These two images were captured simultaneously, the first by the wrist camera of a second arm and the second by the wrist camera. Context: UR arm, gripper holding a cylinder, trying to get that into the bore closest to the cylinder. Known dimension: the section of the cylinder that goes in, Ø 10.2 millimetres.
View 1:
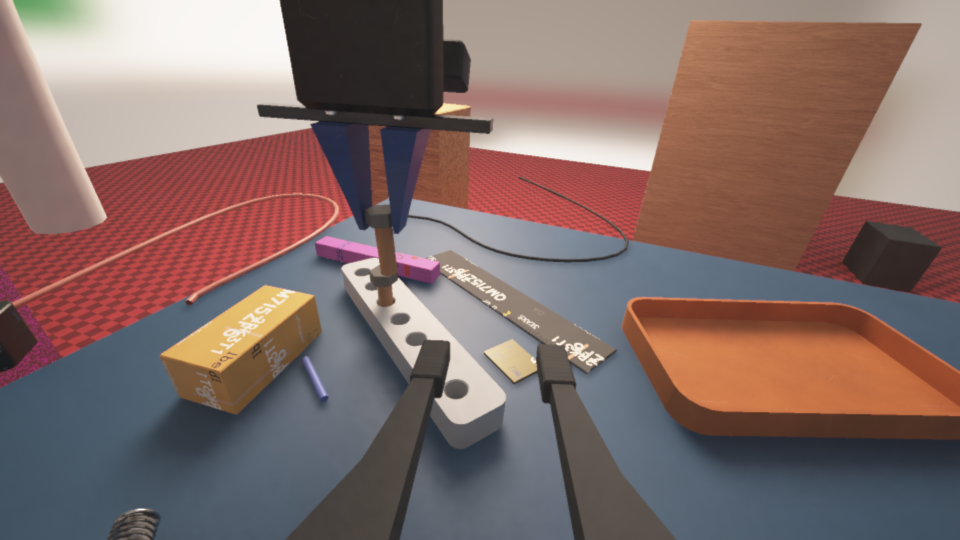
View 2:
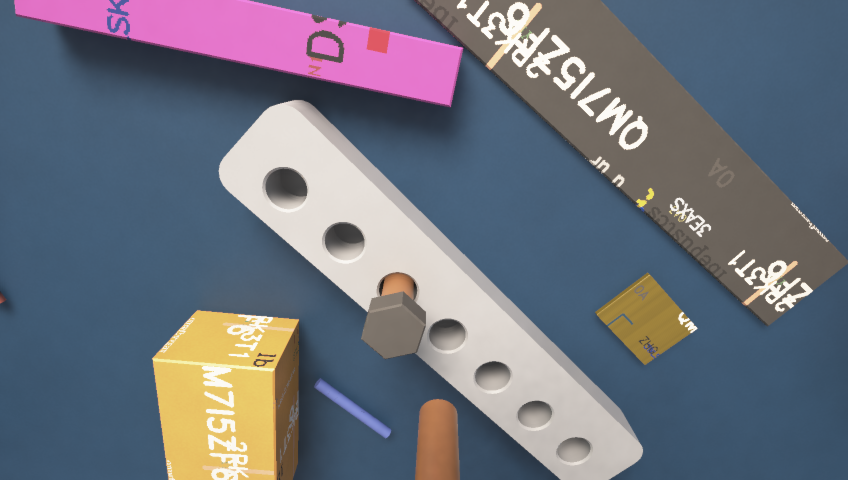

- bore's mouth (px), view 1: (400, 318)
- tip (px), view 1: (389, 271)
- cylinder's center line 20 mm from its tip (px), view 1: (385, 242)
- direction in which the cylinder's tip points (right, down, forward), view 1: [0.00, 0.87, 0.49]
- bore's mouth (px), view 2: (447, 336)
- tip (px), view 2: (438, 414)
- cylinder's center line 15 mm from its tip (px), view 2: (437, 459)
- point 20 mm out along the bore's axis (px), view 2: (450, 373)
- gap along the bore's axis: 0.0357 m
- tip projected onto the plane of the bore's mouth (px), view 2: (435, 339)
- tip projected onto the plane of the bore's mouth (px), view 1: (393, 318)
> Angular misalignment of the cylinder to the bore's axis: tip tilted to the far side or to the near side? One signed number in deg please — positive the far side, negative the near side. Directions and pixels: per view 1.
-0.8
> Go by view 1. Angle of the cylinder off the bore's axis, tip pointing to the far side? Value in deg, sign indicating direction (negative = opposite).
-0.8
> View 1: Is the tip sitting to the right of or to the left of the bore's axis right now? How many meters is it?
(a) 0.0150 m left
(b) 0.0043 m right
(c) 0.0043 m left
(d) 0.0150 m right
c
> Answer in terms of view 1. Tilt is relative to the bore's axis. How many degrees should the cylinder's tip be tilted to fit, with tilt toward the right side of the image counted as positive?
-2.1°
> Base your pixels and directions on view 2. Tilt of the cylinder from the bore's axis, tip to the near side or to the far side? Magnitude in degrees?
0.0°
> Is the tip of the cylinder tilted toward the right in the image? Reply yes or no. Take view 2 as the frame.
yes
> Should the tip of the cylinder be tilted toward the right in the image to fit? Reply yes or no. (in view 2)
no
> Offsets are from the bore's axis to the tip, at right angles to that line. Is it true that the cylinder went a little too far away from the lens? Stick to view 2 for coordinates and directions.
Yes
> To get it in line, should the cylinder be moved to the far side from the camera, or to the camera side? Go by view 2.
To the camera side, 0.9 mm.
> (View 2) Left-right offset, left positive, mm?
4.2 mm
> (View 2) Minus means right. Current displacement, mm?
4.2 mm
